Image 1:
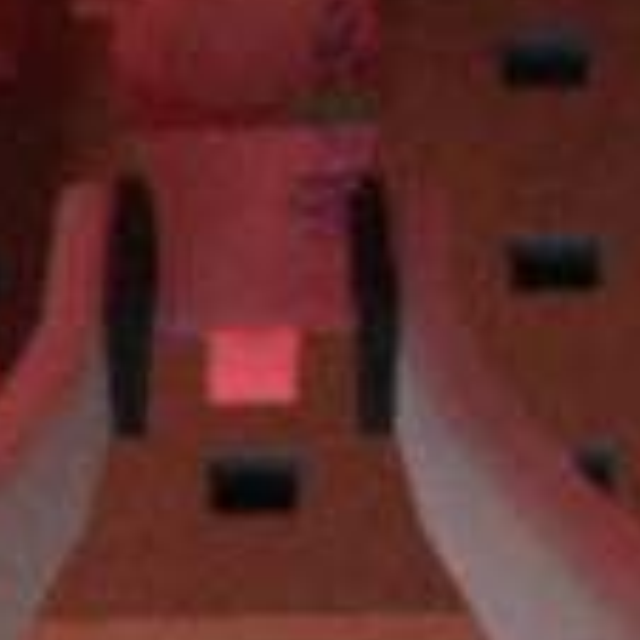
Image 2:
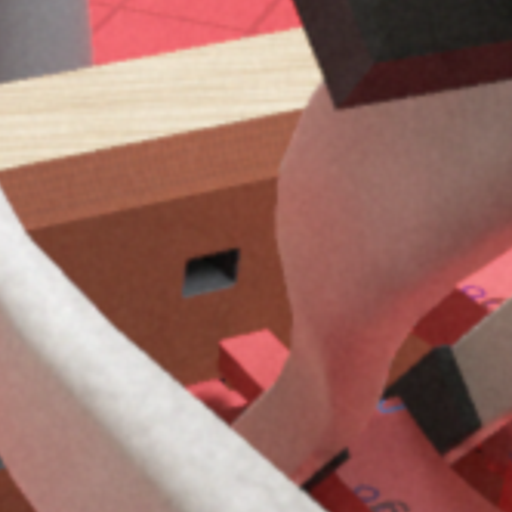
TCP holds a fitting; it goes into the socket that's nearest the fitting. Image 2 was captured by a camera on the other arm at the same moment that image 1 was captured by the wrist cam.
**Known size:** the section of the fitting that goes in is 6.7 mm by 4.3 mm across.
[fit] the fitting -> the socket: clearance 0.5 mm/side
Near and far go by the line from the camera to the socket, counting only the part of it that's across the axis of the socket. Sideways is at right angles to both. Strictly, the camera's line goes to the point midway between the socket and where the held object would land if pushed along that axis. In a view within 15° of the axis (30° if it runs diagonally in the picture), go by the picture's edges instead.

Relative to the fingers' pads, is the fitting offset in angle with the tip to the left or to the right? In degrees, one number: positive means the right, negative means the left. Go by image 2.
0

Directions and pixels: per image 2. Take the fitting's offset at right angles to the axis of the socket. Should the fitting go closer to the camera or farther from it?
Closer

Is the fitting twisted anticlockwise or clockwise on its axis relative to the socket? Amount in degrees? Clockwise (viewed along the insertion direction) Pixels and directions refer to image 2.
2° anticlockwise

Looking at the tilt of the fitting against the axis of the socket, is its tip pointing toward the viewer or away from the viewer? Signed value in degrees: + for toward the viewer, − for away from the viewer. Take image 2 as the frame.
-2

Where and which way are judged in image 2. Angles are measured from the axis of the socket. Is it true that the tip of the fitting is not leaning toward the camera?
Yes

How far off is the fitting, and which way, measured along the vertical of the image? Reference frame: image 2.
4 mm toward the bottom

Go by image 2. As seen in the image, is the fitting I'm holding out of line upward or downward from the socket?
downward

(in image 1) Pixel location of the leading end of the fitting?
(252, 376)

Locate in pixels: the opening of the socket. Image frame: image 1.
(253, 483)

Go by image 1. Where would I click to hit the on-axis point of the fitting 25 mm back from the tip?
(250, 241)

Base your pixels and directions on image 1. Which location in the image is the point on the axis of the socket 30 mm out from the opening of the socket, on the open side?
(230, 347)

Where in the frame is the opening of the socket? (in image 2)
(211, 272)

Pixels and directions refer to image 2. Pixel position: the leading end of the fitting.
(241, 349)

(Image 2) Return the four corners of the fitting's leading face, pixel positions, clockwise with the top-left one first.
(218, 340), (266, 329), (263, 358), (215, 369)

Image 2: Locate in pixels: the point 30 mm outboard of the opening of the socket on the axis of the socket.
(347, 395)

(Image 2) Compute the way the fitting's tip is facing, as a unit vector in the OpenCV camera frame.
[-0.33, -0.55, 0.77]

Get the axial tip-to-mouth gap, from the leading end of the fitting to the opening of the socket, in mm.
9

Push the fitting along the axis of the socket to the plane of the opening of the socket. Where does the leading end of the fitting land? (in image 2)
(203, 314)

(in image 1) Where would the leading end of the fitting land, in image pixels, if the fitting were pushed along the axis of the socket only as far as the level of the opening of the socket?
(257, 415)
